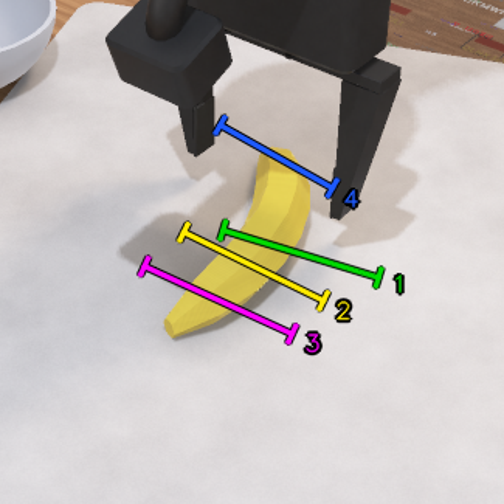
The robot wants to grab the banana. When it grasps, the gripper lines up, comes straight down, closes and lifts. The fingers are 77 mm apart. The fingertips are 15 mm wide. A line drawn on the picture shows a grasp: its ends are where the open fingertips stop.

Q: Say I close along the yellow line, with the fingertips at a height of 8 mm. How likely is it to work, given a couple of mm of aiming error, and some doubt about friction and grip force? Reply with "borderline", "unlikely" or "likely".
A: likely
